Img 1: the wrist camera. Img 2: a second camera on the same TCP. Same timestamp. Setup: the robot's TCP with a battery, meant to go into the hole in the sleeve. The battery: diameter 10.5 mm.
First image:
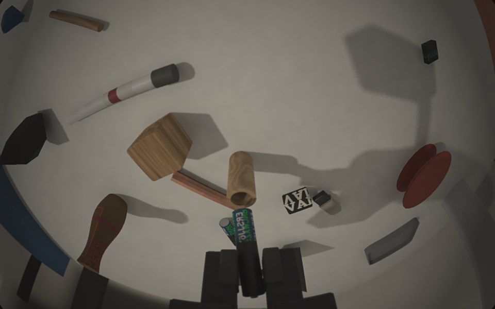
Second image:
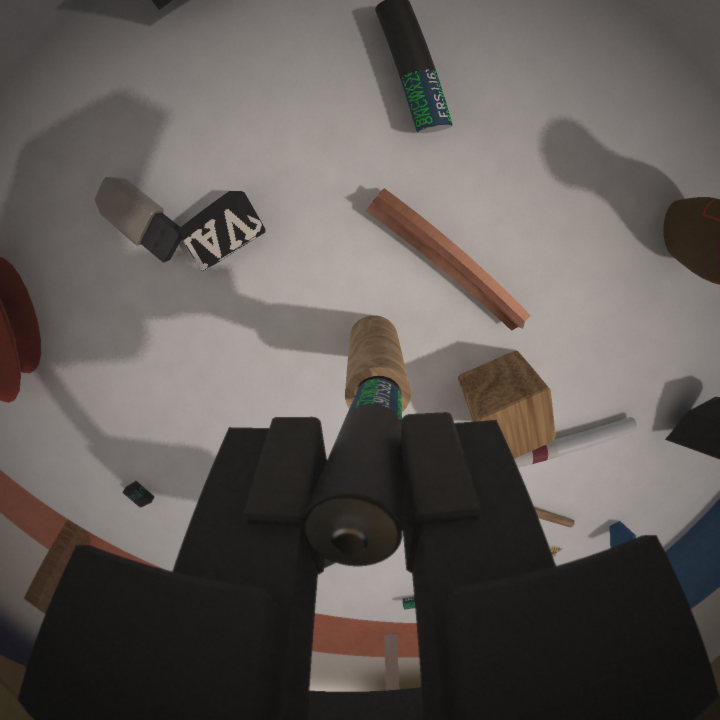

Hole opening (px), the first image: (241, 199)
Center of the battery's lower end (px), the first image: (241, 211)
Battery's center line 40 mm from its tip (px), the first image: (252, 287)
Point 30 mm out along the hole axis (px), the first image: (241, 250)
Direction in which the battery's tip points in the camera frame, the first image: [-0.13, -0.78, 0.61]
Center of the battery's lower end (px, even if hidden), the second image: (378, 400)
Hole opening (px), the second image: (378, 396)
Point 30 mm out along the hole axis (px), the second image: (384, 493)
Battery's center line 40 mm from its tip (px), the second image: (355, 512)
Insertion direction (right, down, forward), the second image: [0.01, -0.47, 0.88]
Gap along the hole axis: 6.0 mm
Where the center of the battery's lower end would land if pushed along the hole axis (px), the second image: (377, 385)
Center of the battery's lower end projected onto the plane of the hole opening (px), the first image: (241, 202)

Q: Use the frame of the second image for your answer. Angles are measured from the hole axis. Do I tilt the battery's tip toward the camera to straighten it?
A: Yes.

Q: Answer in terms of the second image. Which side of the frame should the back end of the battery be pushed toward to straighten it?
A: Right

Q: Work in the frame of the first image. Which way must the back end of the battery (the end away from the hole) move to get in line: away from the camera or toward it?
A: Toward it

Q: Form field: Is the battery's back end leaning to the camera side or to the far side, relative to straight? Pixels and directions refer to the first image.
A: The back end leans 17° to the far side.

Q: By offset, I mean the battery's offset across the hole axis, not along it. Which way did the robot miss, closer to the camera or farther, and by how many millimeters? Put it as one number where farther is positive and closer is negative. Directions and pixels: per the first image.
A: +3.0 mm

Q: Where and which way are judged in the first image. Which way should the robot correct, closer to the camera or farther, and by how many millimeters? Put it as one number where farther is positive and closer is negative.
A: -3.0 mm
